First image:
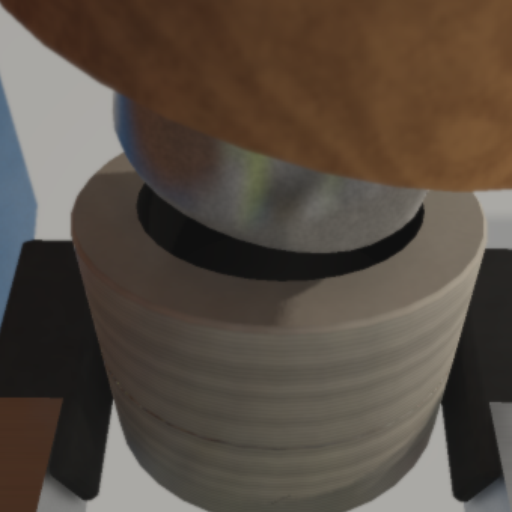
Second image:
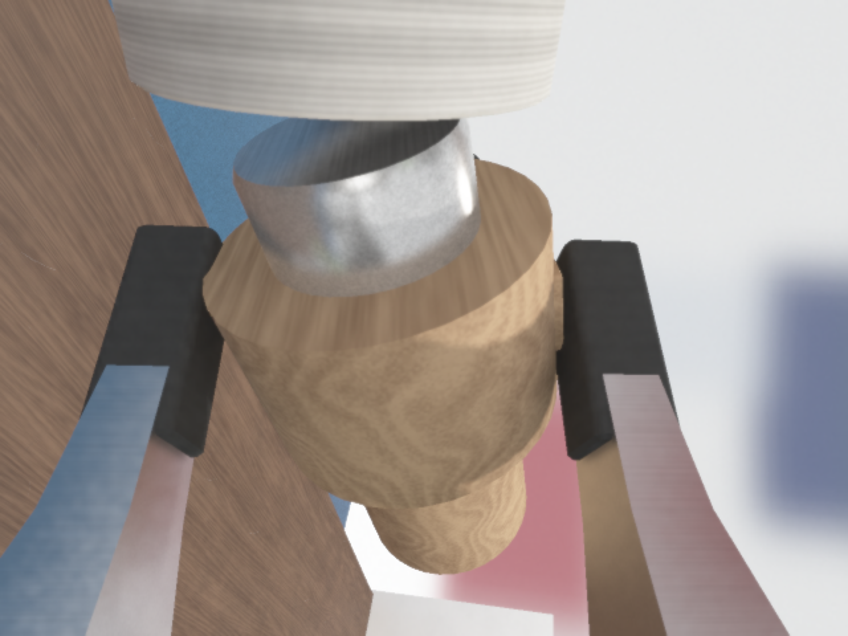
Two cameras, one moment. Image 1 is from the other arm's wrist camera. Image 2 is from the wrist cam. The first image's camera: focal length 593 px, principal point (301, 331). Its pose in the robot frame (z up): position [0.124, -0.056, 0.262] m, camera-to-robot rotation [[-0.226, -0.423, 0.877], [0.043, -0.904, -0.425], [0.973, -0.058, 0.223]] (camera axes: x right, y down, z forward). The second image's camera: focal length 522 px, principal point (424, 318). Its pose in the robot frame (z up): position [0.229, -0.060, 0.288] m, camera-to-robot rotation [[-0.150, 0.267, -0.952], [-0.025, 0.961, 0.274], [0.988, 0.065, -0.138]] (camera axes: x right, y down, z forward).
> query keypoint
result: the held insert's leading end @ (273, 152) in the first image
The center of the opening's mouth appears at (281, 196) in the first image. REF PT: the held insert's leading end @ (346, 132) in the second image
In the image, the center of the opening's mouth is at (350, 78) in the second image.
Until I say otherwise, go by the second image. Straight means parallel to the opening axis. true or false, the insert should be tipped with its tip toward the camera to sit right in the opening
false
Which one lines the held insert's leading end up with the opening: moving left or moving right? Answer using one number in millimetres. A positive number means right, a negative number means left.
0.5
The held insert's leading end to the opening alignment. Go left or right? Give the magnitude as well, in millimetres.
0.5 mm right
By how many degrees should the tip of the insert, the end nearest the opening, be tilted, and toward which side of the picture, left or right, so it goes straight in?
14° to the right
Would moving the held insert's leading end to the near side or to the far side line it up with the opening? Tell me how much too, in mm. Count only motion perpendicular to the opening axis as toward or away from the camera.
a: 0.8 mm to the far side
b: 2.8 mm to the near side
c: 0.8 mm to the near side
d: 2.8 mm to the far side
b
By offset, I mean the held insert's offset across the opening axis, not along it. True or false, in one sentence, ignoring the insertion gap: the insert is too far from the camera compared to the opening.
True, it is too far from the camera.
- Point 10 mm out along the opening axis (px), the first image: (283, 84)
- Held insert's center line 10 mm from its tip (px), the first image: (308, 28)
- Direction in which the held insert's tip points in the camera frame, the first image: [-0.27, 0.64, 0.72]
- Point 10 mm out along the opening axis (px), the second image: (352, 183)
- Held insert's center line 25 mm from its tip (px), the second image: (397, 315)
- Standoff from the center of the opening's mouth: 5.5 mm
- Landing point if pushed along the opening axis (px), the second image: (345, 74)
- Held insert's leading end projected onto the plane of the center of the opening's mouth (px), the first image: (273, 211)
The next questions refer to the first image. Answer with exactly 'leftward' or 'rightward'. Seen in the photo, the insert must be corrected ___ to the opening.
rightward
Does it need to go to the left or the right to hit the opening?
right
